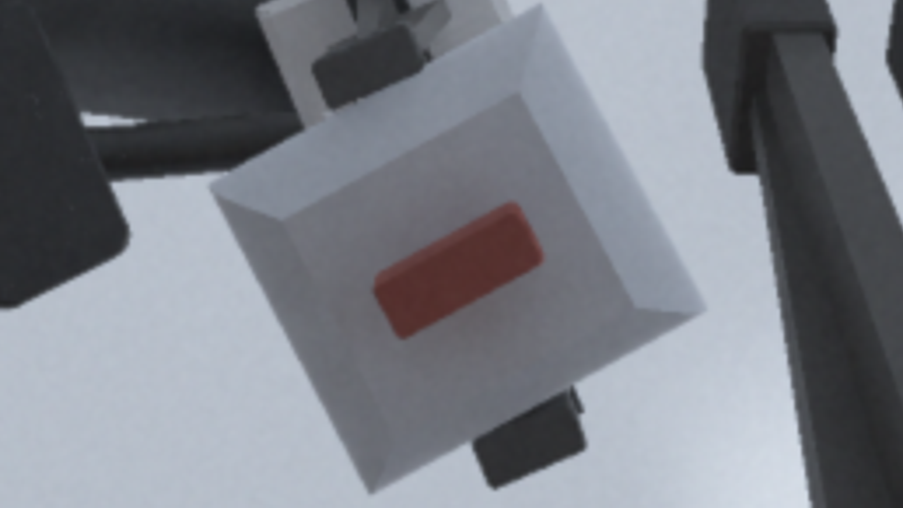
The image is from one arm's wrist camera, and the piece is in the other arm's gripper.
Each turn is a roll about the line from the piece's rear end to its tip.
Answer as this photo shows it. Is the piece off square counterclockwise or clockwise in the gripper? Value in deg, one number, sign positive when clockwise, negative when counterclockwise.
-5
